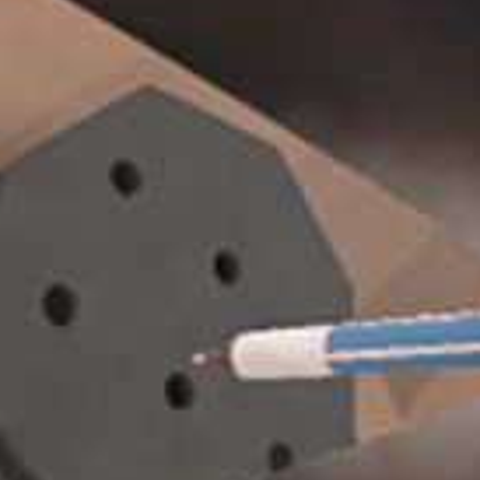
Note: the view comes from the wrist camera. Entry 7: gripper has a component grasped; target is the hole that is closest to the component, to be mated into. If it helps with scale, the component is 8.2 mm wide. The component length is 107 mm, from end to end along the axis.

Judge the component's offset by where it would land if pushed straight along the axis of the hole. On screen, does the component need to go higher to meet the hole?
No
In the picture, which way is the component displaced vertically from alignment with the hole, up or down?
Up
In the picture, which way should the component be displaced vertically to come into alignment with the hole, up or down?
Down
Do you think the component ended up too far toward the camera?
Yes
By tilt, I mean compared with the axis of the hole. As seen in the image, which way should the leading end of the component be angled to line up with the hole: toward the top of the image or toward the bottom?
bottom
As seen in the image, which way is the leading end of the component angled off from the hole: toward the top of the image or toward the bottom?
top
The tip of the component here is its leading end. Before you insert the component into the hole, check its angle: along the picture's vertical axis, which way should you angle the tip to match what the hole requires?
Down
